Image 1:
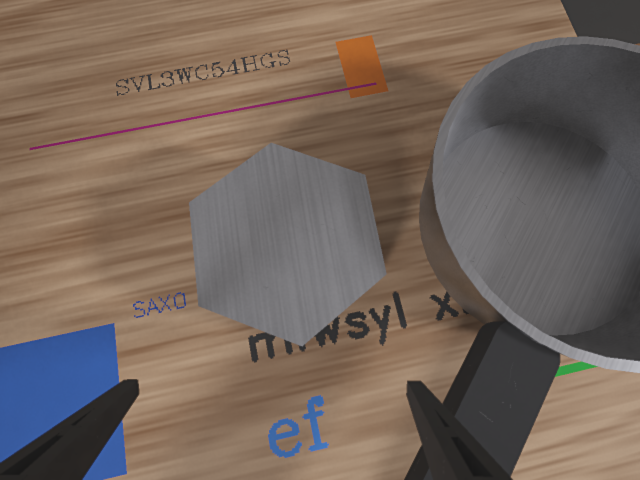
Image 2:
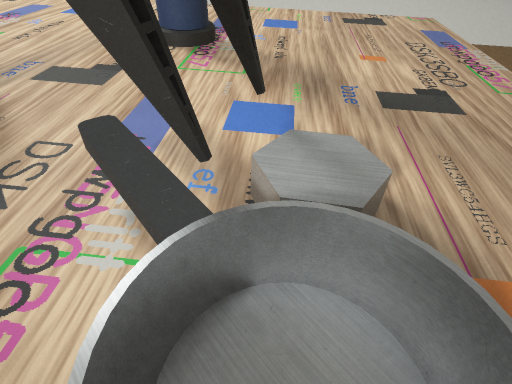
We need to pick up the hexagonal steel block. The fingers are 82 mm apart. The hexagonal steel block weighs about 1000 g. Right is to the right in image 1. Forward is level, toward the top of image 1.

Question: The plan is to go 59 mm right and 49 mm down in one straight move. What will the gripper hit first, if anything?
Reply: The pan
